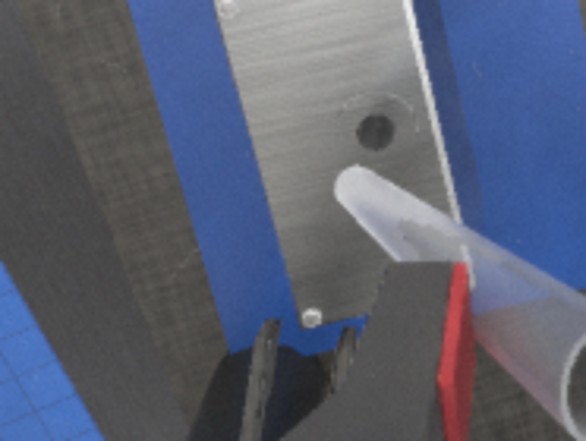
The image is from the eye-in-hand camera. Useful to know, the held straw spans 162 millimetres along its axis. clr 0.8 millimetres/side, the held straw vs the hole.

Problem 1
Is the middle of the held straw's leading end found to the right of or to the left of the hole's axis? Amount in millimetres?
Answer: 1.1 mm left
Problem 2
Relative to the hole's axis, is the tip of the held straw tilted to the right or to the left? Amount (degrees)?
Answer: 10° left
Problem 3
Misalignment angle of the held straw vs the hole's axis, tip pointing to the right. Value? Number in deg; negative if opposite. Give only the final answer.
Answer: -10
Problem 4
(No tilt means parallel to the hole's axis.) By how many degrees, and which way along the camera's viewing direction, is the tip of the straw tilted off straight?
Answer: 29° away from the camera
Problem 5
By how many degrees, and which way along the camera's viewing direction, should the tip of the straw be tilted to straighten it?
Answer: 29° toward the camera
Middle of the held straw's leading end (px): (354, 186)
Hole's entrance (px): (376, 132)
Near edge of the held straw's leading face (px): (359, 166)
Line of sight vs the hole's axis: 29°
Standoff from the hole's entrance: 25.5 mm
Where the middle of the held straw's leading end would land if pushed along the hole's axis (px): (370, 138)
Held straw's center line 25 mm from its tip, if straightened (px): (334, 245)
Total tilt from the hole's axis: 31°
